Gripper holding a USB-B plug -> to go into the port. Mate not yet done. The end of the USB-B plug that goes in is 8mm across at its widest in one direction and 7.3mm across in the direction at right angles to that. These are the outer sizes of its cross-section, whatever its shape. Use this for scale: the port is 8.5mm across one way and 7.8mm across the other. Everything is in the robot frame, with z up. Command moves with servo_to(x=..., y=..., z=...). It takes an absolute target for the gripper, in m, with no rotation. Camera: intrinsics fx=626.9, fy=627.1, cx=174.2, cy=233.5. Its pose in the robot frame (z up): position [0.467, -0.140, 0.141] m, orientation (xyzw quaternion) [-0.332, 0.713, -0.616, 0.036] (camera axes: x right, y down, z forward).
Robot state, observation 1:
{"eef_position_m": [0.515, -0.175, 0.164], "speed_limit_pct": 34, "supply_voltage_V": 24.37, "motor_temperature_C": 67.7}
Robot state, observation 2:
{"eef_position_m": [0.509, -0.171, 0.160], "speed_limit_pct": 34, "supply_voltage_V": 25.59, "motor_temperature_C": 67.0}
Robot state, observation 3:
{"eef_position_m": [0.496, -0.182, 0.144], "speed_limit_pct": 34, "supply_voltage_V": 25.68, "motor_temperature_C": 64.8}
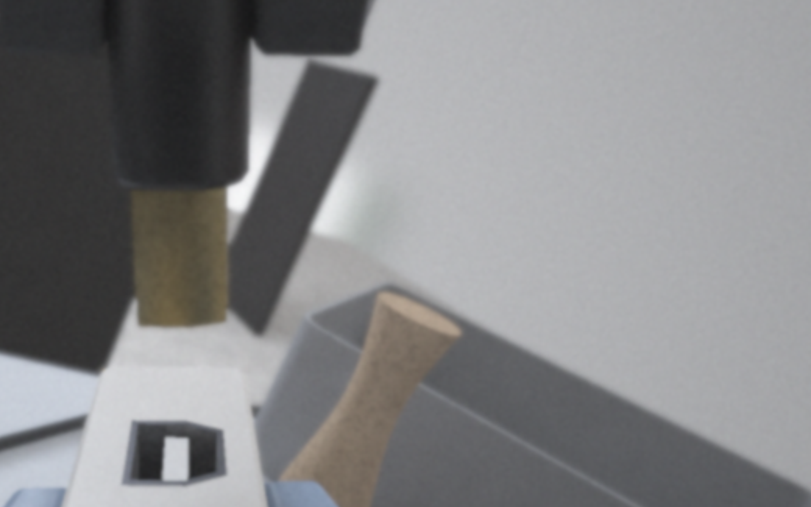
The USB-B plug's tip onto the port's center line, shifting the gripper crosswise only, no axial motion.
servo_to(x=0.496, y=-0.181, z=0.144)
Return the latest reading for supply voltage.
25.68 V
